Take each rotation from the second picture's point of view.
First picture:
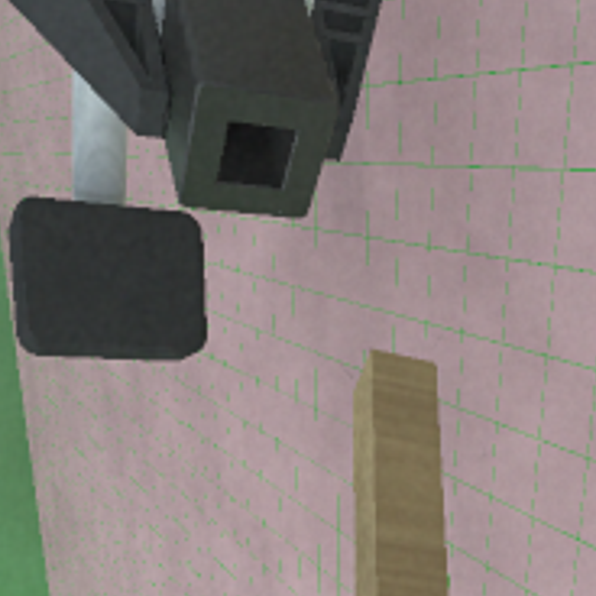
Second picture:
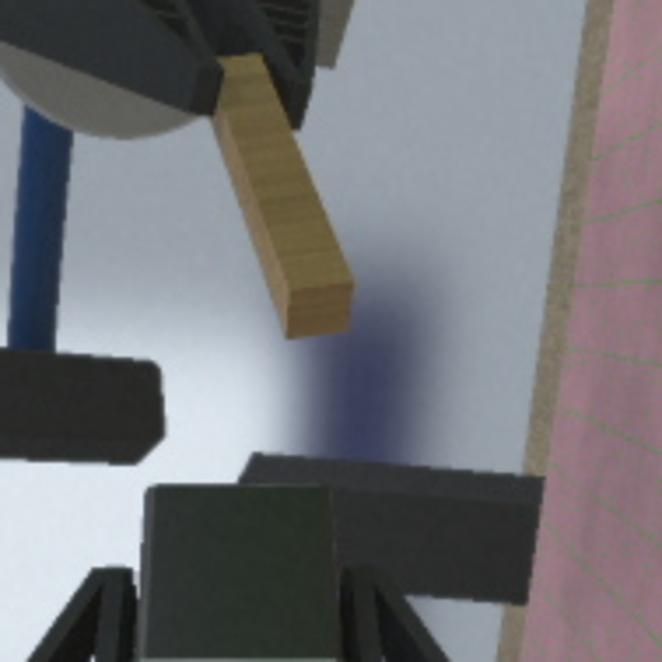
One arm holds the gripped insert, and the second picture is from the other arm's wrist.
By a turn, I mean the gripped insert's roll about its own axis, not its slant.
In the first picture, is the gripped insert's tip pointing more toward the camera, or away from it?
away
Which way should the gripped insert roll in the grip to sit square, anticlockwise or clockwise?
clockwise
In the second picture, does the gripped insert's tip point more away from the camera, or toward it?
toward
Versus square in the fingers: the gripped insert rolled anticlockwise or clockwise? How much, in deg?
anticlockwise, 18 degrees
